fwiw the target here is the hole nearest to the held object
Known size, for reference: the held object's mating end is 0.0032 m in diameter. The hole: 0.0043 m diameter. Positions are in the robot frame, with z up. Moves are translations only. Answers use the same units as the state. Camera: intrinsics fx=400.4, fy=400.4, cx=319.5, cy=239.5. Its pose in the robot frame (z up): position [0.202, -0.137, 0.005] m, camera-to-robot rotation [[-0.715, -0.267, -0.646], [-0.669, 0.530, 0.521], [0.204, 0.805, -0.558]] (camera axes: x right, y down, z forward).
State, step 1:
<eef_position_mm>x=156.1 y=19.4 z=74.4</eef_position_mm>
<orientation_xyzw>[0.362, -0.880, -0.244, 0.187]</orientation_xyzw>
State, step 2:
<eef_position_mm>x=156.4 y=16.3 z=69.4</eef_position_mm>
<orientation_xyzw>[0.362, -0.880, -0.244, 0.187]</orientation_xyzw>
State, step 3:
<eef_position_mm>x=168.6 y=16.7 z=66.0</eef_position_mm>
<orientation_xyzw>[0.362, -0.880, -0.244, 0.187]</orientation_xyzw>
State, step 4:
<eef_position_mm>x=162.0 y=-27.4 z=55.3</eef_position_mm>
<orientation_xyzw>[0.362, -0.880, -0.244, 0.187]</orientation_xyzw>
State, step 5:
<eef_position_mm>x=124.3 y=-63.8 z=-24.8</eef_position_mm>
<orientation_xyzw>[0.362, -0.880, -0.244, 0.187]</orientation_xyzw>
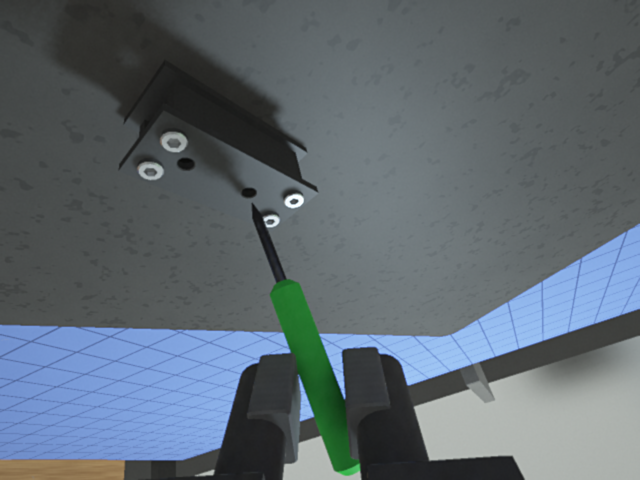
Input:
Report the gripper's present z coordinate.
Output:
-24.8 mm
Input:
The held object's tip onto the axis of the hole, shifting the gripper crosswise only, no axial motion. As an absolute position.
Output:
x=126.6 y=-65.7 z=-24.8
